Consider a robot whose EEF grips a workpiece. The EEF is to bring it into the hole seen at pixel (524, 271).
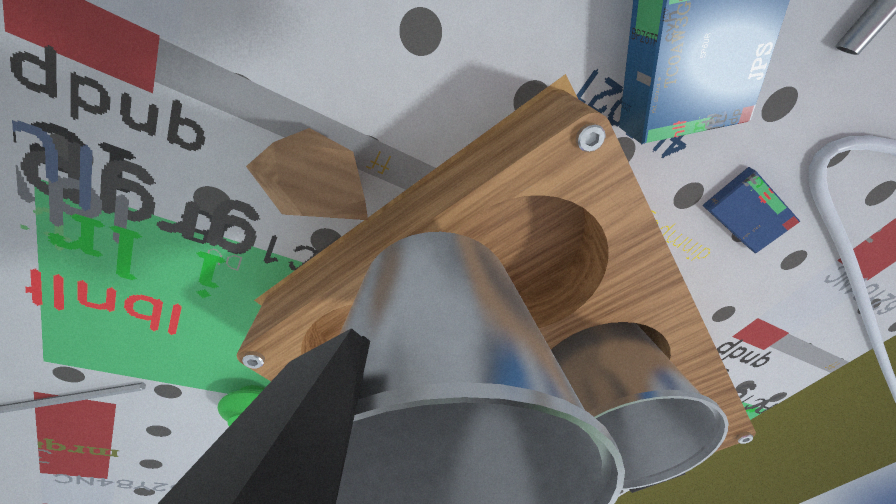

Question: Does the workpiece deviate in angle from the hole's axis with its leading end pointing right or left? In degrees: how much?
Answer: 0°
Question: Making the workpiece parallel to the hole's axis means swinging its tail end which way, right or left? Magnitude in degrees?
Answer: 0°
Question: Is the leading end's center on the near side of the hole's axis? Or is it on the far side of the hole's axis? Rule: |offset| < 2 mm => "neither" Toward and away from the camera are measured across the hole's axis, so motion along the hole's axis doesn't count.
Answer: near side
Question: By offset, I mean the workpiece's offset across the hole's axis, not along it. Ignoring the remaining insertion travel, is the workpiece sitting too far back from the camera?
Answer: No.
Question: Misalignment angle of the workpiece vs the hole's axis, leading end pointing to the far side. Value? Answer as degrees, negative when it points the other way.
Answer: 0
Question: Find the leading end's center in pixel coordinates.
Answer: (436, 294)
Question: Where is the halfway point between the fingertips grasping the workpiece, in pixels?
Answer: (445, 435)
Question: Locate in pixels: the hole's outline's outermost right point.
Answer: (608, 253)
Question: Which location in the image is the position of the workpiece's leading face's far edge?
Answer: (452, 342)
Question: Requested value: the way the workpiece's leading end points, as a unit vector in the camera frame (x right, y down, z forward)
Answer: [-0.06, -0.55, 0.83]
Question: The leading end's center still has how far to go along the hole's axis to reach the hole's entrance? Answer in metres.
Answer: 0.0152 m
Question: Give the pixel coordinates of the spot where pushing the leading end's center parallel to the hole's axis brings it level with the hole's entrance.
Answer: (434, 260)
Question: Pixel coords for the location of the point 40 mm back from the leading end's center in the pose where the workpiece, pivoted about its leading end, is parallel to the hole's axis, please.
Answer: (444, 443)
